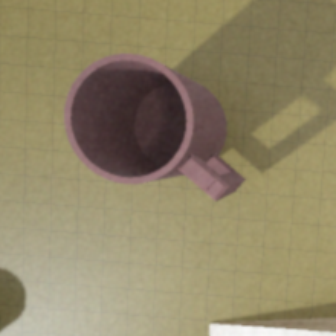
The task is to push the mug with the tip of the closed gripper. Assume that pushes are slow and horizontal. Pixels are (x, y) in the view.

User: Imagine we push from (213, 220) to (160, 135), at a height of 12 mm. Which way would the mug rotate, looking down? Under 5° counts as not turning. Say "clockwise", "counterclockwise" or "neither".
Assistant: clockwise
